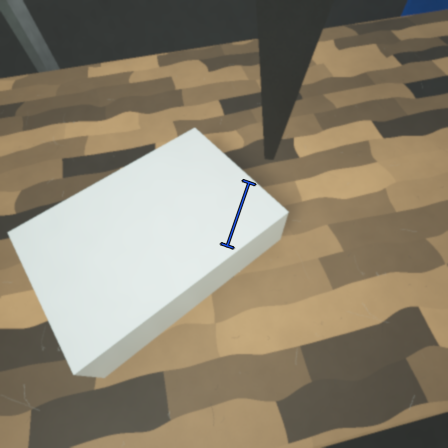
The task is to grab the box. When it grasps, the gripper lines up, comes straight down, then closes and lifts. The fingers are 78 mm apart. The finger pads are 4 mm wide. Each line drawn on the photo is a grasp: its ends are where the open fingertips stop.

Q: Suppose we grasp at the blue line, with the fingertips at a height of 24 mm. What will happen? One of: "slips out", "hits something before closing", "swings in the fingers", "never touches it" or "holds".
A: hits something before closing
